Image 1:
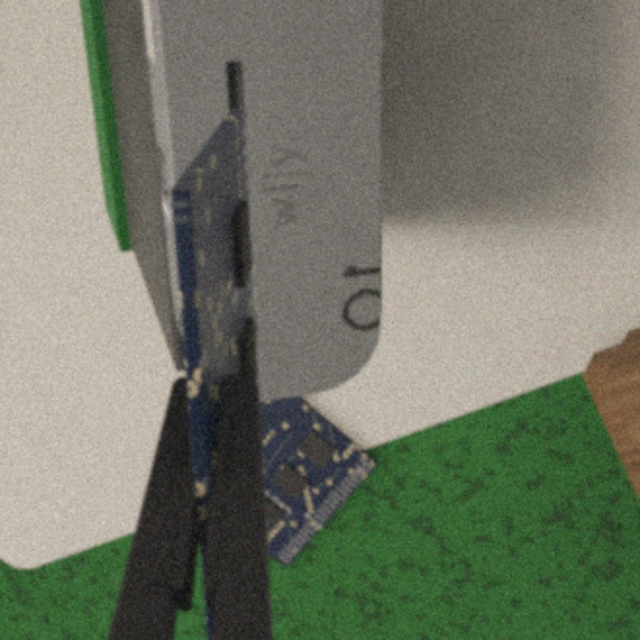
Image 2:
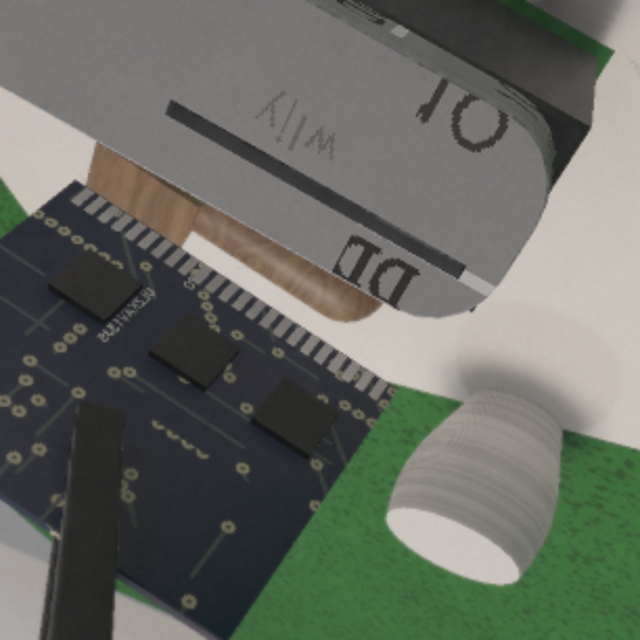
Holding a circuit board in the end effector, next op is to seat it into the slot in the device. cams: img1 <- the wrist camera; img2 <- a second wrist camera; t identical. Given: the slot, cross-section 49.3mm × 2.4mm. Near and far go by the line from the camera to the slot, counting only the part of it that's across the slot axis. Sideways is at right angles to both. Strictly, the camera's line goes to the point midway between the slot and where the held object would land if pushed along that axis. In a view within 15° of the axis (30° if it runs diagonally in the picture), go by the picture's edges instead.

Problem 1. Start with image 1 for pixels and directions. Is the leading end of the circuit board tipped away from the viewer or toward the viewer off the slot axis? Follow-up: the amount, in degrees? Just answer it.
Away, 13°

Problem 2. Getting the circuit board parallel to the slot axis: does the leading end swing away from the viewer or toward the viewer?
Toward

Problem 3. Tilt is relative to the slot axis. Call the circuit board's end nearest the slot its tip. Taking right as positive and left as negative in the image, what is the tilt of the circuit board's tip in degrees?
13°

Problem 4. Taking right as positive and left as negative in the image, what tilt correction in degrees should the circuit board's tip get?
-13°

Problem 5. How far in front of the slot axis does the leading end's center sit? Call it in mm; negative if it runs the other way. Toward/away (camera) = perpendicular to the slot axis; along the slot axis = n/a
3

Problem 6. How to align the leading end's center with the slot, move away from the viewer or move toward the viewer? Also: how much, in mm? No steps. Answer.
Away, 3 mm

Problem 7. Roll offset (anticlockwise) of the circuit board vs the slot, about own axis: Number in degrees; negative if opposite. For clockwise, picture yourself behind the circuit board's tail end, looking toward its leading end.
-1

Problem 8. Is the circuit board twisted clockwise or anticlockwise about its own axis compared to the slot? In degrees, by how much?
Clockwise, 1°

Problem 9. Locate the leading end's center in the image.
(248, 304)

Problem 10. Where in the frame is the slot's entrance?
(244, 229)

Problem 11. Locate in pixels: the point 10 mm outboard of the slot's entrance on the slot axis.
(258, 252)

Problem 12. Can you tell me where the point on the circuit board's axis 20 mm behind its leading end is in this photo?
(230, 359)

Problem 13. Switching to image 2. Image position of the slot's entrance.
(315, 189)

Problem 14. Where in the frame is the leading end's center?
(233, 286)

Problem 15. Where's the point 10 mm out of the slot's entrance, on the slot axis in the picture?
(298, 208)

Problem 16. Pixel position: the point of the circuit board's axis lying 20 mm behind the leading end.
(149, 376)

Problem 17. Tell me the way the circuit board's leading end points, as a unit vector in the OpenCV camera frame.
[0.47, -0.64, 0.61]

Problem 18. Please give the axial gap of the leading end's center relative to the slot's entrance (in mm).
30 mm

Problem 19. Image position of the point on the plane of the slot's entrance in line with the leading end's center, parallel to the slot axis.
(293, 220)

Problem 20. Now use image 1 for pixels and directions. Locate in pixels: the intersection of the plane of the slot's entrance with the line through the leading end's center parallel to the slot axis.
(207, 227)

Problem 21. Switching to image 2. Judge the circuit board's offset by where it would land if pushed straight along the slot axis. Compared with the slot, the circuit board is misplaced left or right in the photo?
Left
